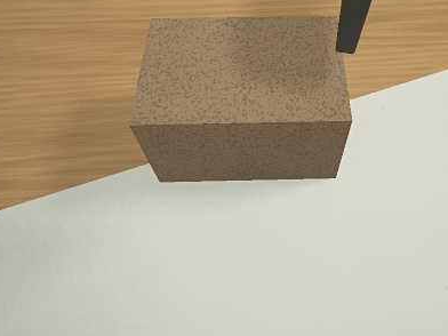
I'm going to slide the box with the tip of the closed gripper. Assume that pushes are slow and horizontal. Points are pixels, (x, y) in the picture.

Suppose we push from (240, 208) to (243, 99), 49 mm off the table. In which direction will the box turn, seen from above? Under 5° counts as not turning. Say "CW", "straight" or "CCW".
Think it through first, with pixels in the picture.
In the picture, it goes mostly up.
The center of mass is at (246, 101). Projected to the push's height, it's at (243, 76).
The push's line passes through the center of mass.
Pushing up, through the center of mass, slides it with almost no turn.
Answer: straight
